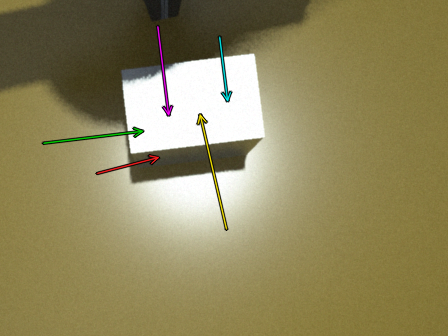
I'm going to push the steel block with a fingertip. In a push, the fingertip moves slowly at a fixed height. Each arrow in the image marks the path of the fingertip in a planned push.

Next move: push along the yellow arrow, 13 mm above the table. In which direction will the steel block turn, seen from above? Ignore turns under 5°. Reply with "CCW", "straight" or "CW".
CCW
